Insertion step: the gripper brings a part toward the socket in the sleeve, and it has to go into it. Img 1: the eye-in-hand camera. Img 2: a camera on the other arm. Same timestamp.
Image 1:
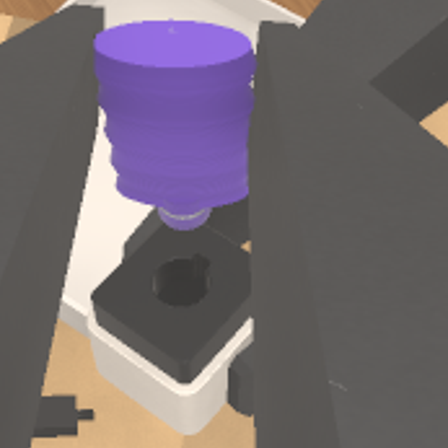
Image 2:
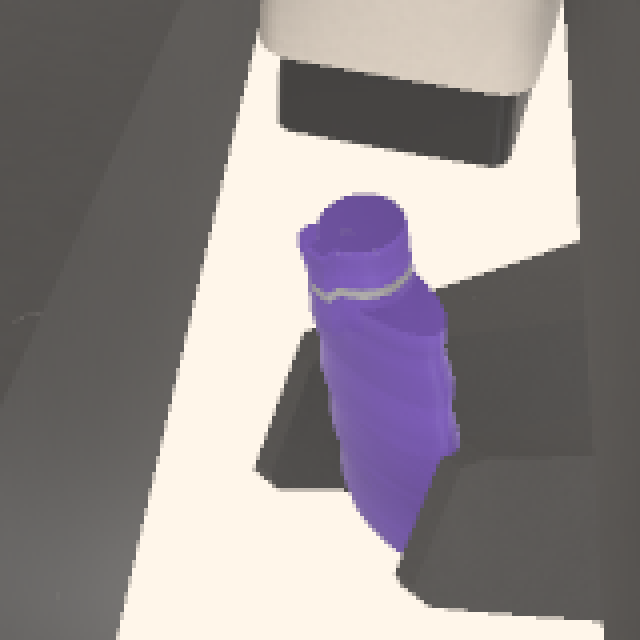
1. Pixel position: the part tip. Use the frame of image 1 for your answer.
(184, 206)

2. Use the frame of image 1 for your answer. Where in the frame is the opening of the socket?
(180, 282)

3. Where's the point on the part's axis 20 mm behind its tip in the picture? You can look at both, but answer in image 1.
(179, 143)

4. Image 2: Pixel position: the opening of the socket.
(418, 85)

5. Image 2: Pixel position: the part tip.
(360, 222)

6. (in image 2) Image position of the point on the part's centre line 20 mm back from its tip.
(385, 378)

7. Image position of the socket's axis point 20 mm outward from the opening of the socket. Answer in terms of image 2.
(404, 273)

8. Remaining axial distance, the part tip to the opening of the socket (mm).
11 mm

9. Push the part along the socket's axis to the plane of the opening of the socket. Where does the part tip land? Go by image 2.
(367, 111)

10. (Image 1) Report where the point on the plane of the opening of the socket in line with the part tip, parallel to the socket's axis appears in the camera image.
(187, 248)

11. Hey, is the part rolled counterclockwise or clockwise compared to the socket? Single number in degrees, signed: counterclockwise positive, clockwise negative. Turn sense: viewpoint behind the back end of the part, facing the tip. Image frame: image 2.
+36.3

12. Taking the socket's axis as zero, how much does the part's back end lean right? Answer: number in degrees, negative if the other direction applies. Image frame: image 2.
+8.6

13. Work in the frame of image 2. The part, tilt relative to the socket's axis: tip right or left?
Left

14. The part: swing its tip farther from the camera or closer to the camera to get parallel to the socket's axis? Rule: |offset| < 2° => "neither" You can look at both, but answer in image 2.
Farther

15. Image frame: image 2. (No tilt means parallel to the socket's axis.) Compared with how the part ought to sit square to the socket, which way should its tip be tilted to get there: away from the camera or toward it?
Away from the camera

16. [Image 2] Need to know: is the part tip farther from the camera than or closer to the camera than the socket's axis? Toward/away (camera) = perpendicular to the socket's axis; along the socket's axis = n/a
Closer

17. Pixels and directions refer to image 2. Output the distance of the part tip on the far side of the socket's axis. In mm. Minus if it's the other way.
-4
